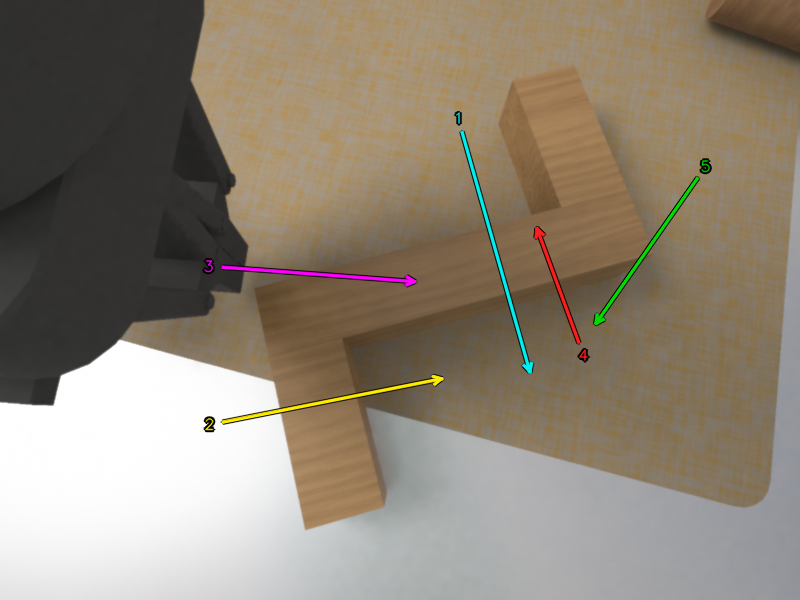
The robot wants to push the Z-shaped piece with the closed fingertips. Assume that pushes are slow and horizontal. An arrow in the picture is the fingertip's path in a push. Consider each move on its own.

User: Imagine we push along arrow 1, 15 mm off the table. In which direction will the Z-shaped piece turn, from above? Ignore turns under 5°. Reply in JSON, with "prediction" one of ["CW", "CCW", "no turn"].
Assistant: {"prediction": "CW"}

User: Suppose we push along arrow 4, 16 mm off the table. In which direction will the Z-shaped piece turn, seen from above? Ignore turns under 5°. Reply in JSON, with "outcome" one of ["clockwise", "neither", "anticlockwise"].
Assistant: {"outcome": "anticlockwise"}

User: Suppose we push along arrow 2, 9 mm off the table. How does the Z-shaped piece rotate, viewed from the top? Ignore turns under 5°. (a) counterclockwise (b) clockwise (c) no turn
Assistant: a

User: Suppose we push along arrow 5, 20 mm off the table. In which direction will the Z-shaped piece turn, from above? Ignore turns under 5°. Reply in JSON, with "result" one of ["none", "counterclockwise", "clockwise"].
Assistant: {"result": "clockwise"}
